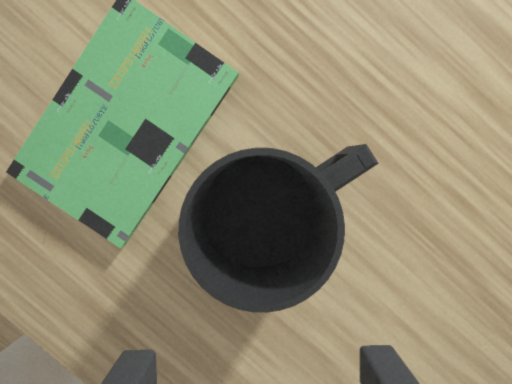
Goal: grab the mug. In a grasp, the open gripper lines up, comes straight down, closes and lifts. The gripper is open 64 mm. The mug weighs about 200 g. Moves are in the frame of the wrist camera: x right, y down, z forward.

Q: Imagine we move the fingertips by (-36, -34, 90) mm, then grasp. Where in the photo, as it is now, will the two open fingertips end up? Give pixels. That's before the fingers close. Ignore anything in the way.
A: (128, 233) and (249, 230)

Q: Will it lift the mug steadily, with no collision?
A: Yes

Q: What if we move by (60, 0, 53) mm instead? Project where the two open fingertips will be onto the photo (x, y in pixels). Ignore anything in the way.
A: (321, 318) and (466, 316)

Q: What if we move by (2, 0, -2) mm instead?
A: (160, 371) and (366, 367)

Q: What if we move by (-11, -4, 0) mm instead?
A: (121, 355) and (323, 352)

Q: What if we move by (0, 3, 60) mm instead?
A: (187, 321) and (327, 318)

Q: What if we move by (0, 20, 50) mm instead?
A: (183, 366) and (331, 363)

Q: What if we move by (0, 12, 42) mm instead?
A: (180, 356) and (334, 353)

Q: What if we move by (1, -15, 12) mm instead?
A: (167, 309) and (352, 305)
